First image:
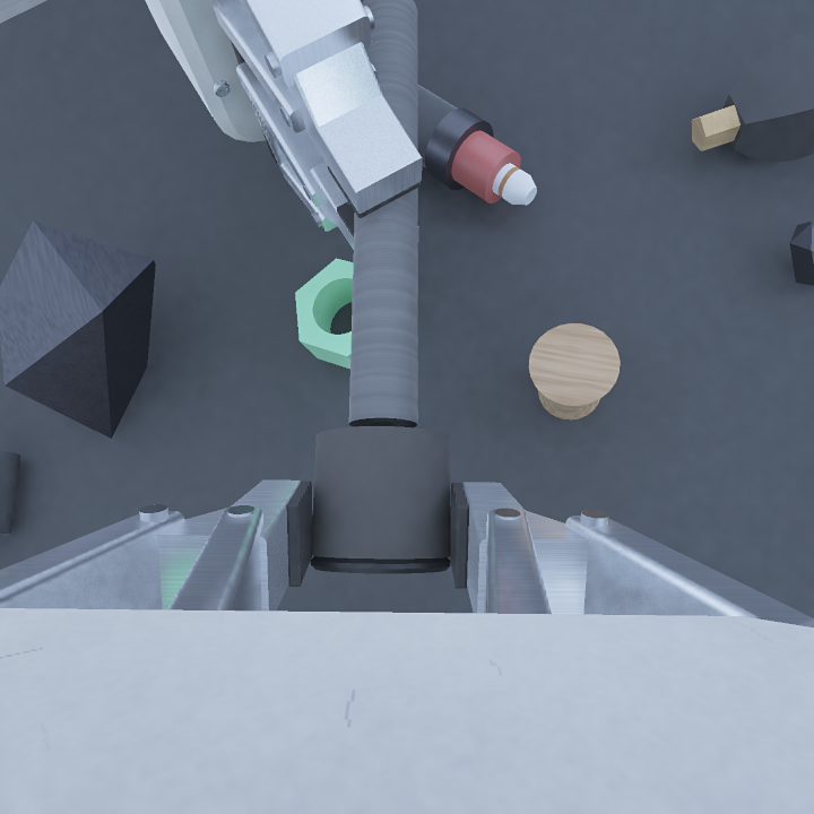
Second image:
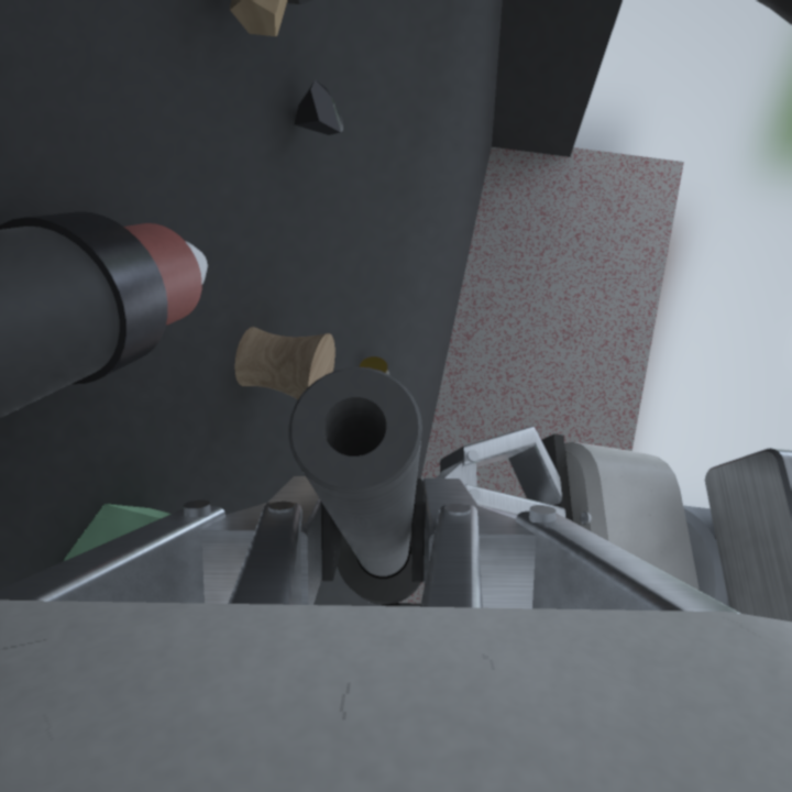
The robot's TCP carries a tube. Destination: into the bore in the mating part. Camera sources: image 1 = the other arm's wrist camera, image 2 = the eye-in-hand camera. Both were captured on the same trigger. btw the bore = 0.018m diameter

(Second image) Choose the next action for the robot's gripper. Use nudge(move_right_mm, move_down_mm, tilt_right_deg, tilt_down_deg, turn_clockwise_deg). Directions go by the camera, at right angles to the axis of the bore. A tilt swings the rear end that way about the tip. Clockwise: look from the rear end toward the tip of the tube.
nudge(0.0, -0.1, 0, 0, 0)
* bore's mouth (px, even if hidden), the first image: (383, 438)
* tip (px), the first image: (383, 424)
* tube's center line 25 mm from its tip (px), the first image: (384, 325)
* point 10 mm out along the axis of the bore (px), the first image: (384, 396)
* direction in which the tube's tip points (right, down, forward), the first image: [0.00, 0.98, -0.22]
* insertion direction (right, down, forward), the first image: [-0.01, 0.98, -0.21]
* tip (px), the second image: (382, 549)
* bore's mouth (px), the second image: (383, 550)
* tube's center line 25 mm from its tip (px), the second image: (380, 537)
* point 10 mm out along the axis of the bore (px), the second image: (382, 545)
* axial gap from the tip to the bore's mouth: 3.2 mm
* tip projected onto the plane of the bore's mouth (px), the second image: (383, 550)
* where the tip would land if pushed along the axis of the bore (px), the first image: (382, 438)
